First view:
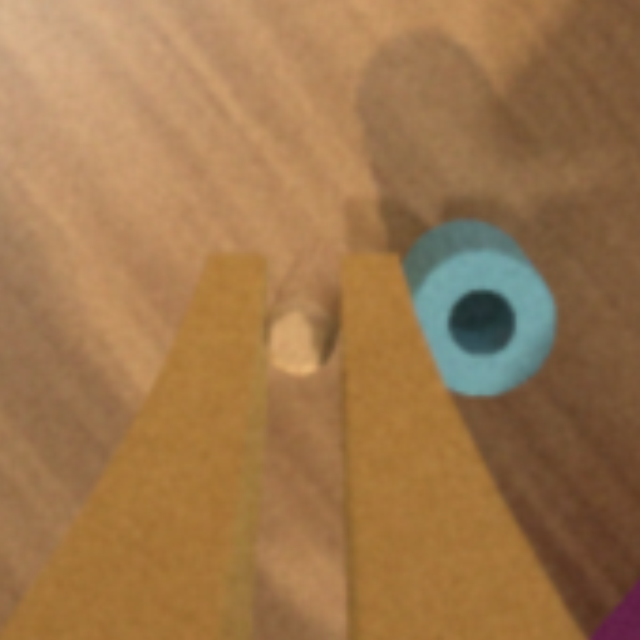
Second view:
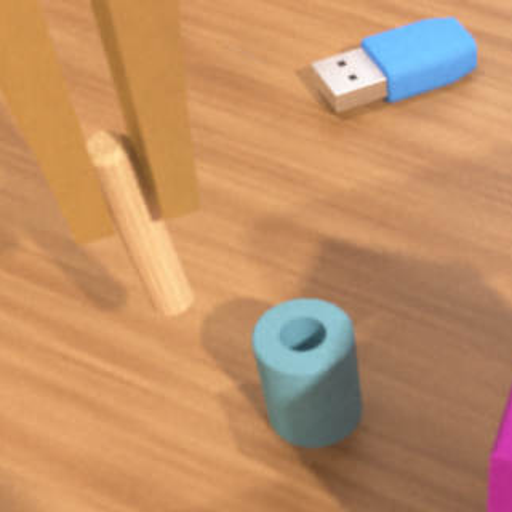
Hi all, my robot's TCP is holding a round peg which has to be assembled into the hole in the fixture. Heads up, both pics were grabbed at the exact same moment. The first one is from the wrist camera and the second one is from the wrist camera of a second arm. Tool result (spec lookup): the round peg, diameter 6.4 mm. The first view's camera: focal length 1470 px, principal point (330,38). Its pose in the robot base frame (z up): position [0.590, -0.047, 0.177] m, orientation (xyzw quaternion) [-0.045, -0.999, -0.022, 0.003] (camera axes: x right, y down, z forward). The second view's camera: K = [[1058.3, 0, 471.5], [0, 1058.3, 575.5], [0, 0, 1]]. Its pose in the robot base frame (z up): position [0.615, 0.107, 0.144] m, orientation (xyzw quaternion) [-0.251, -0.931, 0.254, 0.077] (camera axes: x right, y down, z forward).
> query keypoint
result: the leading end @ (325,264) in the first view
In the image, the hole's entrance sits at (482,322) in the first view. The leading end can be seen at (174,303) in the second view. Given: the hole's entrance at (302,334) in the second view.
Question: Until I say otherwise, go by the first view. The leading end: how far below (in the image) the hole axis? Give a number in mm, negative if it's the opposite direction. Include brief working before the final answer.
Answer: Leading end at (325,264), hole at (482,322)
Gap along the axis ≈ 6.6 mm
Pushed straight in, it lands at (325,252)
Its miss has a component of 70.3 px toward the top of the picture
Scale that way ≈ 9.12 px/mm
Offset = 70.3 / 9.12 = 7.7 mm
So: -7.7
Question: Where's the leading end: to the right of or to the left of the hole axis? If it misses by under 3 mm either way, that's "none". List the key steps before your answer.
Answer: Leading end at (325,264), hole at (482,322)
Gap along the axis ≈ 6.6 mm
Pushed straight in, it lands at (325,252)
Its miss has a component of 157.3 px left
Scale that way ≈ 9.2 px/mm
Offset = 157.3 / 9.2 = 17.1 mm
So: left
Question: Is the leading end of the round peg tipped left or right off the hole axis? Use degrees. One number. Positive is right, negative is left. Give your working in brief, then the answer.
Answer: Leading end at (325,264)
20 mm back along its center line: (307,311)
If it were straight, that would be at (326,308)
The difference has a component of 18.5 px left
At about 11.05 px/mm, that's 18.5 / 11.05 = 1.7 mm
Its tail end leans asin(1.7 / 20) = 5° that way, so its leading end points right
So: 5
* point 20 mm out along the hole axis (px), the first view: (505,372)
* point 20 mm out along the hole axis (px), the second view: (285,234)
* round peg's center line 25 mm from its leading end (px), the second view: (117,171)
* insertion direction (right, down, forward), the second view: [-0.02, 0.51, 0.86]
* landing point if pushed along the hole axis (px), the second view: (183,334)
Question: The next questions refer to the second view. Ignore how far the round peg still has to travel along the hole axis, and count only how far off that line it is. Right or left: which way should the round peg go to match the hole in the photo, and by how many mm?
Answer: Right, 18.1 mm
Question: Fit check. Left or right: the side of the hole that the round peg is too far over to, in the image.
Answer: Left
